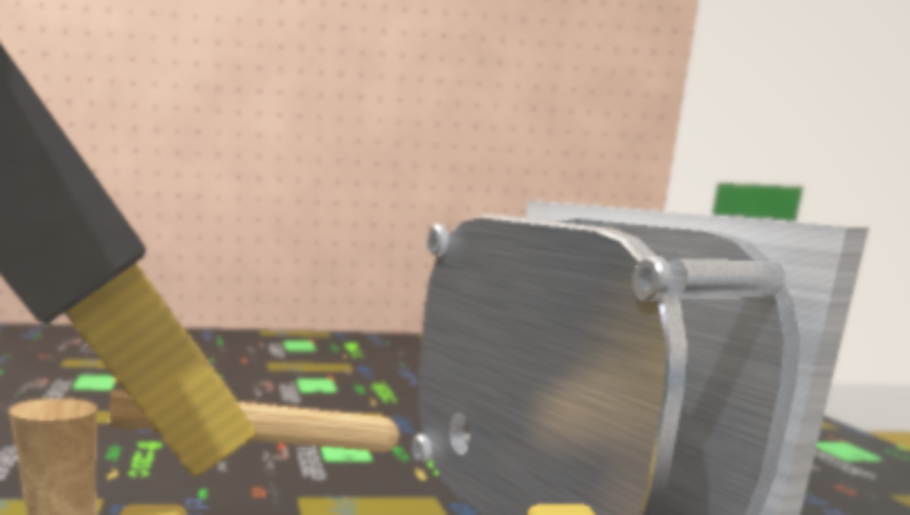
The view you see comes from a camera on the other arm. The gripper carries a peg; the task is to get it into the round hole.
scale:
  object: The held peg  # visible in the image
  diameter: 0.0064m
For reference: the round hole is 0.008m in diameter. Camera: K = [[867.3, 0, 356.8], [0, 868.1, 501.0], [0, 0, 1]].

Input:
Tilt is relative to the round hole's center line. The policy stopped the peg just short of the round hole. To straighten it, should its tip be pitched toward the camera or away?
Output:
Its tip should be pitched away from the camera.

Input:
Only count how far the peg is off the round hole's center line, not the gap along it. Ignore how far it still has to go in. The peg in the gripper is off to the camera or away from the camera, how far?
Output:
To the camera, 4 mm.

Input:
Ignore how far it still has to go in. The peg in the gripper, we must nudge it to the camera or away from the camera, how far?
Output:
Away from the camera, 4 mm.

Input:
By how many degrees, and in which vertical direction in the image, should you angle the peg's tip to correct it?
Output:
9° up
